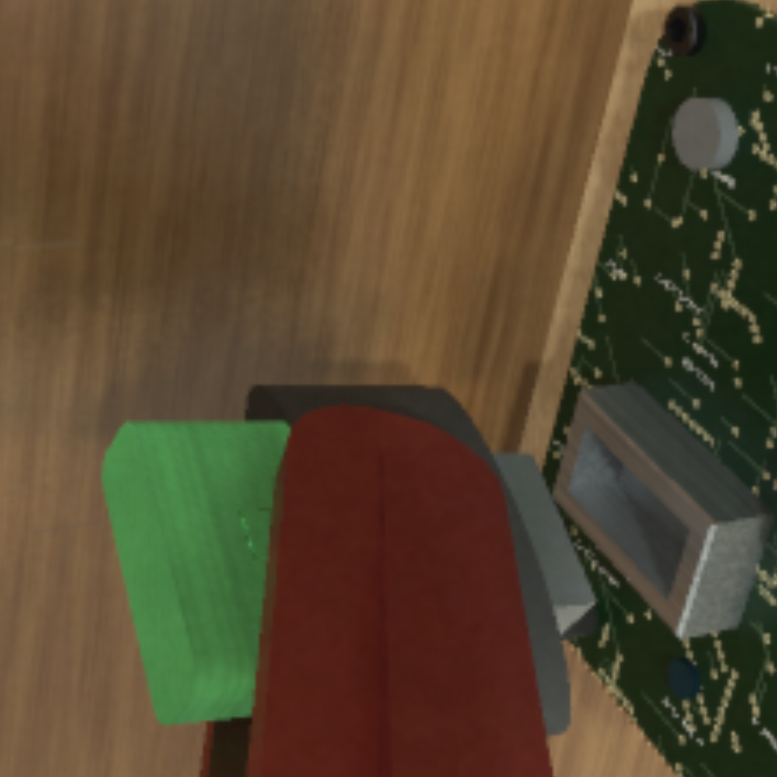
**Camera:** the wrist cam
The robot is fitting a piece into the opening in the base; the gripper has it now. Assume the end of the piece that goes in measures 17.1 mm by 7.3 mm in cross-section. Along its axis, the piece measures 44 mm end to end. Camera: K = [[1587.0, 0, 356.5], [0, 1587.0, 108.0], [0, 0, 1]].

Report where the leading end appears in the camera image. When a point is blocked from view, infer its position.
(547, 545)
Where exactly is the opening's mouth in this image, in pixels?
(625, 509)
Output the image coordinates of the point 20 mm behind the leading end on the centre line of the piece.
(380, 554)
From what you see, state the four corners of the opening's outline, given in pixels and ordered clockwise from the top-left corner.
(586, 424), (689, 530), (668, 601), (568, 491)
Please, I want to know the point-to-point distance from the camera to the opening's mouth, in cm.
17.4 cm
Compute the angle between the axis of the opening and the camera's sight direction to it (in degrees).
54
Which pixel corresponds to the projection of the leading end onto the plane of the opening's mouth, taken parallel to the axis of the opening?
(631, 529)
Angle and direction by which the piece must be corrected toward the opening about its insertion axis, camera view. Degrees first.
22° counterclockwise
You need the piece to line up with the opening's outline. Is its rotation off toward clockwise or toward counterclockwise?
It's off toward clockwise.
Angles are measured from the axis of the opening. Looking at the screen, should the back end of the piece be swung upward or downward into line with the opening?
downward
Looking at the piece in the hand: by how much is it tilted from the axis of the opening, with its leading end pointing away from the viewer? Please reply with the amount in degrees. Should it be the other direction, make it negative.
5
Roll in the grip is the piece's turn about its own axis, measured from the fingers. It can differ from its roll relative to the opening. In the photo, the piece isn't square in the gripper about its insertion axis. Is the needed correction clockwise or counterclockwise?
Counterclockwise
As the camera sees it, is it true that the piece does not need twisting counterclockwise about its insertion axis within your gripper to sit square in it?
No
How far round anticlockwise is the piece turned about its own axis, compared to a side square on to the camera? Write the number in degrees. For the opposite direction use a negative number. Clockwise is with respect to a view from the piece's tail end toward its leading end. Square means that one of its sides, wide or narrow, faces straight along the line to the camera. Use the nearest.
29
